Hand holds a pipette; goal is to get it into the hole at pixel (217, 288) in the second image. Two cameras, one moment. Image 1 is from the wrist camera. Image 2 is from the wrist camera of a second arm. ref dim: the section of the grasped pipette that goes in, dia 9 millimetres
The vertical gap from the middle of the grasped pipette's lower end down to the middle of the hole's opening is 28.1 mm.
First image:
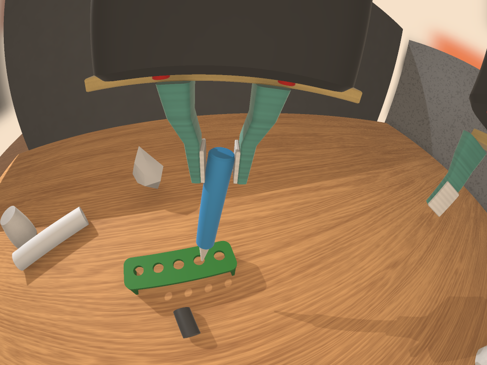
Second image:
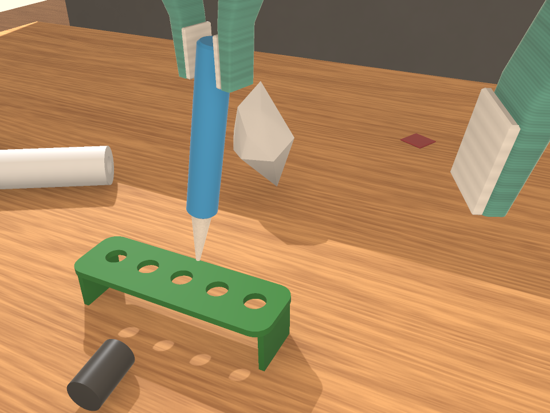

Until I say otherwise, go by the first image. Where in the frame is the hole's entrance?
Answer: [199, 259]
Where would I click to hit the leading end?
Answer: [202, 260]
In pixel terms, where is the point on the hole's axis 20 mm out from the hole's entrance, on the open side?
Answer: [197, 249]
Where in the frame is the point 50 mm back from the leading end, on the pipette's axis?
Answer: [208, 220]
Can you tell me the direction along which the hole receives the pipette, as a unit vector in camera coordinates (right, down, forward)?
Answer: [-0.10, 0.76, 0.64]
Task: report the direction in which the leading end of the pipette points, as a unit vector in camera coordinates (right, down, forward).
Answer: [-0.24, 0.79, 0.57]
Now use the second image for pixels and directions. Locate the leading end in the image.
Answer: [198, 259]
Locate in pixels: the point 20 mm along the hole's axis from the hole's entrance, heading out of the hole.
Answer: [214, 255]
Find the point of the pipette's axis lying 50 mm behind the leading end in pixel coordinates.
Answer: [206, 160]
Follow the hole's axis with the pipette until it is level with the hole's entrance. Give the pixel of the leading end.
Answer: [203, 308]
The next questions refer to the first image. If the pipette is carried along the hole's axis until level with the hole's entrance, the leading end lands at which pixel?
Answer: [204, 273]
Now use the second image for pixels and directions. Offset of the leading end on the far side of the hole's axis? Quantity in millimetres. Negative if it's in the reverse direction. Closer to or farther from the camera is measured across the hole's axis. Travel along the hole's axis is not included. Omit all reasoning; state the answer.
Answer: -13.3
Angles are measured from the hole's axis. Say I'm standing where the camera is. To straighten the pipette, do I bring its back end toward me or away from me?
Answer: Away
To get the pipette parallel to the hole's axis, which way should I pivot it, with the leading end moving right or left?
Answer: right
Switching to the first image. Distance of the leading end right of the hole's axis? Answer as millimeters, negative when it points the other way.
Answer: +2.7
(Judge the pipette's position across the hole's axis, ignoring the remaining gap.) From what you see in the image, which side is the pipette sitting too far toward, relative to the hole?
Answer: The right
